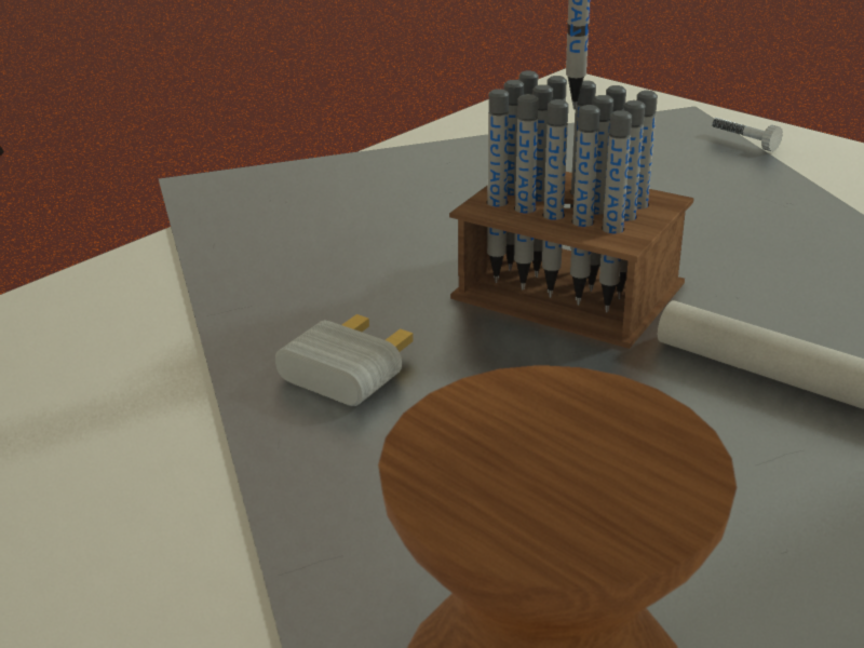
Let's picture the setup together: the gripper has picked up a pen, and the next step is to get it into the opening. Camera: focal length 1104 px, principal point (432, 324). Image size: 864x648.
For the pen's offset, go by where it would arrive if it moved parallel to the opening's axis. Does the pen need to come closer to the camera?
Yes.
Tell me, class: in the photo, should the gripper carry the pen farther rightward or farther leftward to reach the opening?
It should carry it farther leftward.
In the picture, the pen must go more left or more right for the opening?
More left
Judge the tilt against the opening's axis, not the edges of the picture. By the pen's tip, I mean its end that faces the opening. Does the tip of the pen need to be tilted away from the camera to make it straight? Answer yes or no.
no
